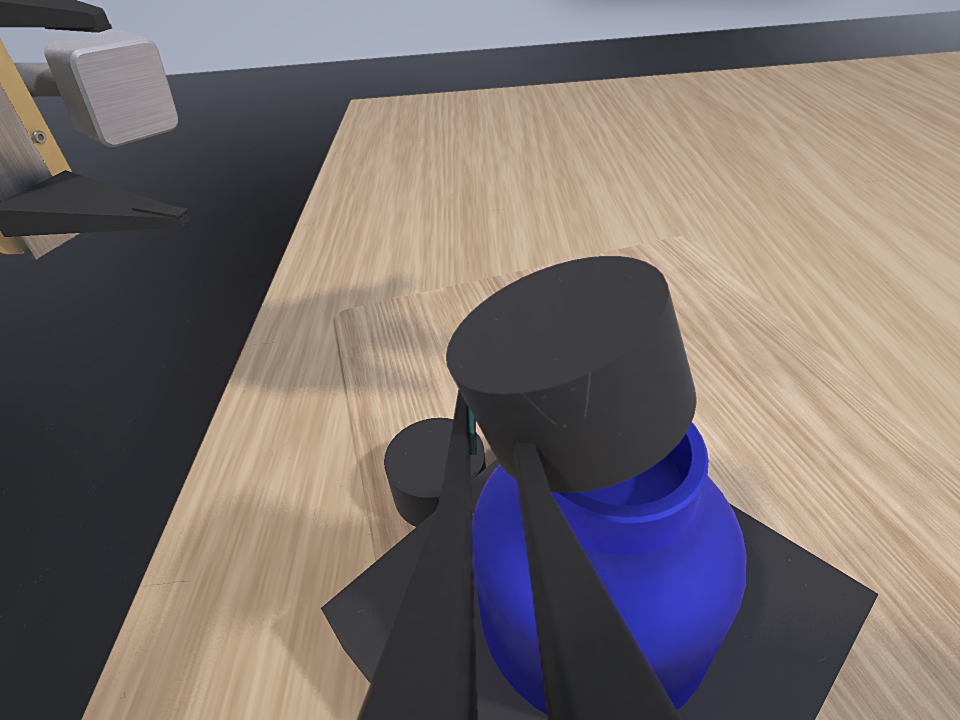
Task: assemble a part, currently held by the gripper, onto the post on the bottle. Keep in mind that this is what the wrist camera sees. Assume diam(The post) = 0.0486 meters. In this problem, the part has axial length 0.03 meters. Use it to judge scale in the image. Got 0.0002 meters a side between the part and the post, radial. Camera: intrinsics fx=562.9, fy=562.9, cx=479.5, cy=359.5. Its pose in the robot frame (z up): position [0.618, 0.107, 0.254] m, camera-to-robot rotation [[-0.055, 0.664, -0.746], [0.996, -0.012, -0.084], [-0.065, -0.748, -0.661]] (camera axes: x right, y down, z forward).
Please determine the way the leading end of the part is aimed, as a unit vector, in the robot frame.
[0.12, 0.34, -0.93]
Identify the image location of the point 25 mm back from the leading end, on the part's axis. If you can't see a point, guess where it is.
[556, 332]
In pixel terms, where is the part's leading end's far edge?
[599, 350]
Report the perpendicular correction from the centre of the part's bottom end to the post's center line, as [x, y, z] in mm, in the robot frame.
[-4.6, 9.1, 0.0]
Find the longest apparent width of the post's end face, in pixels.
175 px
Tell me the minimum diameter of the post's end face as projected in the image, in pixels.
129 px
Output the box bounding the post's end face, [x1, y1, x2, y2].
[532, 385, 704, 516]
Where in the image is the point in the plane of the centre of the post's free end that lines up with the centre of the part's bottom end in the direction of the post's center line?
[584, 457]
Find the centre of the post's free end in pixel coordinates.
[616, 443]
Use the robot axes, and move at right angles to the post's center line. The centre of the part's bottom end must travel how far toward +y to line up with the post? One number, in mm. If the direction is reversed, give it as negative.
9.1
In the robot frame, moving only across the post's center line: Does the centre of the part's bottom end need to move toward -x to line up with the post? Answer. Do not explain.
Yes
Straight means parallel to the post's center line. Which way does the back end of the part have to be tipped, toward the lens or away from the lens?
Toward the lens
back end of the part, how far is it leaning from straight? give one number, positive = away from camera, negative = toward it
+3.2°
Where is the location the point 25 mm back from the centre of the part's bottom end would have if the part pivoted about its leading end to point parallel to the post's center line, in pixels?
[595, 334]
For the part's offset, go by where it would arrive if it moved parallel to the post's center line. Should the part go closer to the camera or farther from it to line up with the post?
Farther
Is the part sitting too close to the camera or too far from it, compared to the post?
Too close
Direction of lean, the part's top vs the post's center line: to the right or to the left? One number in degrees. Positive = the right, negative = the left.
-20.6
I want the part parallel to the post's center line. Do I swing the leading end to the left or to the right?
Left
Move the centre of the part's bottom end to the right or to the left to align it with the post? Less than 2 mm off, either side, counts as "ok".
Right
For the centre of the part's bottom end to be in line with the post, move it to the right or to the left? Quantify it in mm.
Right, 8.0 mm
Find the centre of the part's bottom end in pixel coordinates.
[588, 412]
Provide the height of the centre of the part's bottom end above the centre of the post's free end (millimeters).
17.6 mm
